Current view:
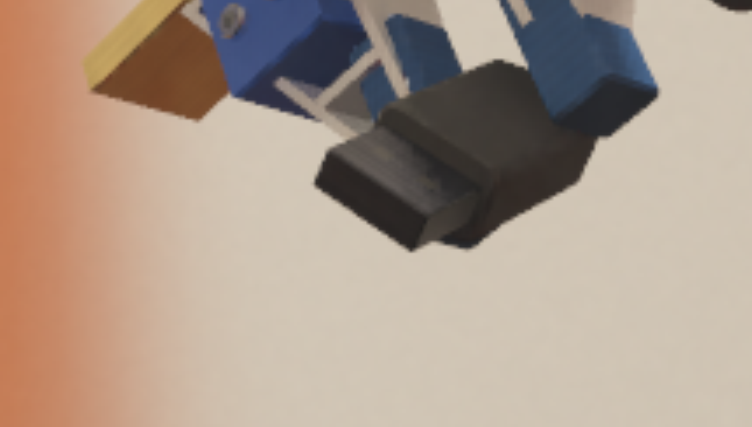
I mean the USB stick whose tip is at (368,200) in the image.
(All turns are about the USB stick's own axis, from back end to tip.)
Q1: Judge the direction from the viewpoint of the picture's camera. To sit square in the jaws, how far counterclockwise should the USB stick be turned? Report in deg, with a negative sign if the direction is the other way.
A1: -23

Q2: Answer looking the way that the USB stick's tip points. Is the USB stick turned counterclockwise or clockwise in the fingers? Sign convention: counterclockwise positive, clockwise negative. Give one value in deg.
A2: -23

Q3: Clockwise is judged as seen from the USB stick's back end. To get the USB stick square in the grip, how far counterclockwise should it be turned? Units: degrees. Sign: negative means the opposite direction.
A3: 23

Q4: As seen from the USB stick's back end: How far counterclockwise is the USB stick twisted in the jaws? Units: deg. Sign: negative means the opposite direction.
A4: -23
